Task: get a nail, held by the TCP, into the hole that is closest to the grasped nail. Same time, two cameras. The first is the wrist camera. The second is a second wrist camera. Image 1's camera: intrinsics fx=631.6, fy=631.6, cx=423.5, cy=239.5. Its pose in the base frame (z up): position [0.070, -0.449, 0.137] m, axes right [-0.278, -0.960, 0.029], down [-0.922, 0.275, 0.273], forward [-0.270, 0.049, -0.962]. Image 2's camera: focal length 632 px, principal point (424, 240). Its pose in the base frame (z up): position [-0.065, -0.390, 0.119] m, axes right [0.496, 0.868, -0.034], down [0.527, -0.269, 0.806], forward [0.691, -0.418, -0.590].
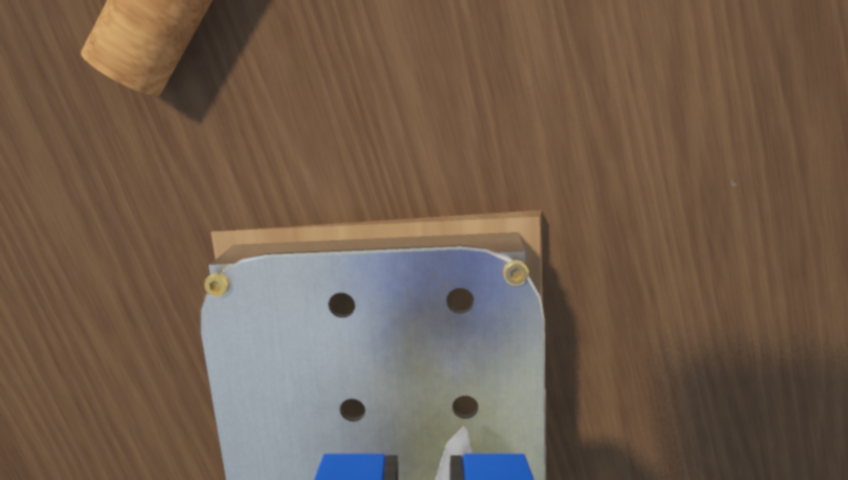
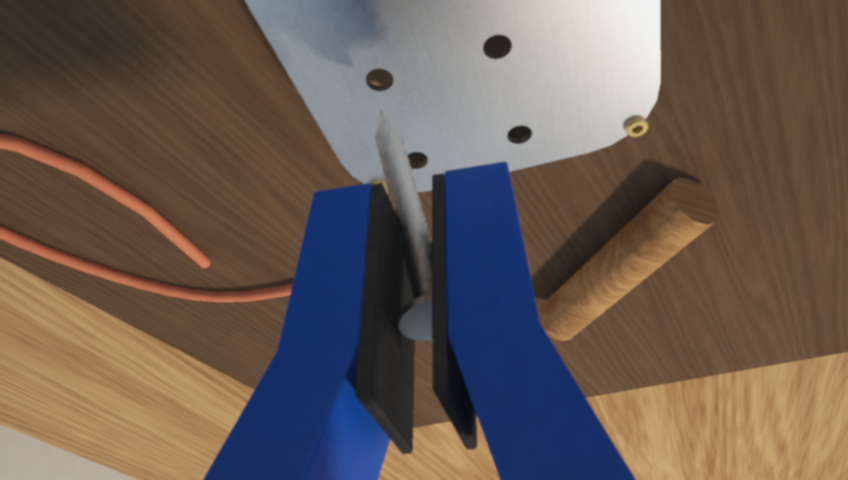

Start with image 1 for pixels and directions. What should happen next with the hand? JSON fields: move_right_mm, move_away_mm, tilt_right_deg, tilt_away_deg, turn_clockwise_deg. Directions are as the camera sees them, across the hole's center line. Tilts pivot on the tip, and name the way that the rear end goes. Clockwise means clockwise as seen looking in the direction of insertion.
{"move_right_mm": 0.2, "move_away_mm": 0.6, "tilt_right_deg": 10, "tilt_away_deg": 0, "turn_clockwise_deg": 0}
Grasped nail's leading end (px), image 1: (464, 427)
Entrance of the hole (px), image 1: (465, 407)
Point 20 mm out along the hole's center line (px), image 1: (466, 467)
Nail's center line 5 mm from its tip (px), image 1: (460, 442)
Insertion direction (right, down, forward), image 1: [0.05, -0.28, 0.96]
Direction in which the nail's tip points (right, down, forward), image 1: [0.22, -0.27, 0.94]
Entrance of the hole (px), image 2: (379, 80)
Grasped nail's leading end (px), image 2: (381, 111)
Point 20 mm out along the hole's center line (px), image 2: (379, 152)
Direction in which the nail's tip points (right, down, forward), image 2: [-0.20, -0.75, 0.63]
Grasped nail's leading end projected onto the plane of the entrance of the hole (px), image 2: (381, 82)
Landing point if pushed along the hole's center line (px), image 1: (464, 404)
